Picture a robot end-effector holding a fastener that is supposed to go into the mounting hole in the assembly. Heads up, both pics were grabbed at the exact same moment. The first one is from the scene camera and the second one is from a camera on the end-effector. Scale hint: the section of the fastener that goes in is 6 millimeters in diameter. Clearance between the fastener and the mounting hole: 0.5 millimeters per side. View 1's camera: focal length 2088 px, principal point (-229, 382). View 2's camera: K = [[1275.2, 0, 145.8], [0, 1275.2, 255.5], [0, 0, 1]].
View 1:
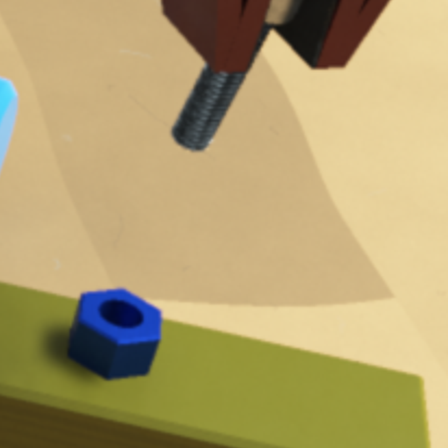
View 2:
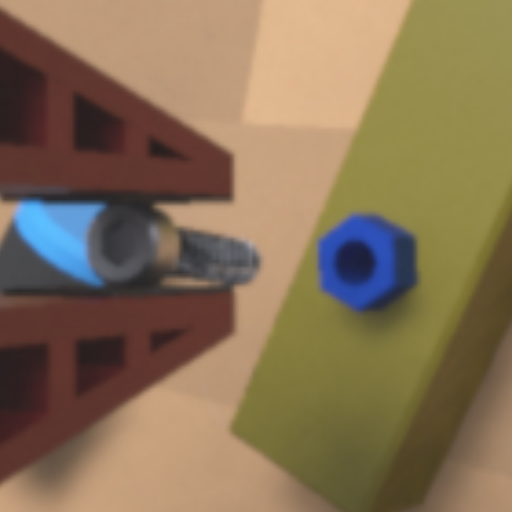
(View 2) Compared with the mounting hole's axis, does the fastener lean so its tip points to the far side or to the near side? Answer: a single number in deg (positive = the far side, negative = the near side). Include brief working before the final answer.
If it were straight, the fastener would be seen about 34° from end-on
It's seen about 27° from end-on
Its tail end leans 34 - 27 = 7° to the near side, so its tip points to the far side
Final answer: 7
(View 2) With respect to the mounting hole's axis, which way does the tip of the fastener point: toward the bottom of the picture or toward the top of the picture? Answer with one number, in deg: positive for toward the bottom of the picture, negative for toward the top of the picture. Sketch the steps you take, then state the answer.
Tip at (241, 263)
20 mm back along its center line: (161, 249)
If it were straight, that would be at (142, 265)
The difference has a component of 15.2 px toward the top of the picture
At about 8.84 px/mm, that's 15.2 / 8.84 = 1.7 mm
Its tail end leans asin(1.7 / 20) = 5° that way, so its tip points toward the bottom of the picture
Final answer: 5
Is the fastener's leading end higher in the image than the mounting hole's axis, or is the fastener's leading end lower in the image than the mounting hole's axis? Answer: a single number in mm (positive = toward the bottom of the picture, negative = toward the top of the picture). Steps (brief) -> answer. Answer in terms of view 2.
Tip at (241, 263), mounting hole at (354, 262)
Gap along the axis ≈ 33.3 mm
Pushed straight in, it lands at (368, 259)
Its miss has a component of 2.7 px toward the top of the picture
Scale that way ≈ 6.8 px/mm
Offset = 2.7 / 6.8 = 0.4 mm
Final answer: -0.4
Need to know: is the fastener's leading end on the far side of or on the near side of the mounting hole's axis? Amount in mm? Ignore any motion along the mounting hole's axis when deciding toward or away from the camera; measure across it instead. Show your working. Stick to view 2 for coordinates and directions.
View 2: tip at (241, 263), mounting hole at (354, 262)
View 1: tip at (188, 139), mounting hole at (121, 313)
Let g be the gap along the axis, d the offset away from view 2's camera, and s the offset downward in view 2
s ≈ -0.4 mm
In view 2 it looks 14.1 mm out along the axis: 0.48 g + 0.87 d = 14.1
In view 1 it looks 26.3 mm out along the axis: 0.82 g + 0.47 d - 0.34 s = 26.3
Solving: g = 33.1 mm, d = -2.0 mm
Final answer: 2.0 mm to the near side
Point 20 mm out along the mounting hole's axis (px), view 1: (155, 206)
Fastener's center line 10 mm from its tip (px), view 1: (217, 84)
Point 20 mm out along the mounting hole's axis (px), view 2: (282, 265)
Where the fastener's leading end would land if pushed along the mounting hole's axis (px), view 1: (130, 323)
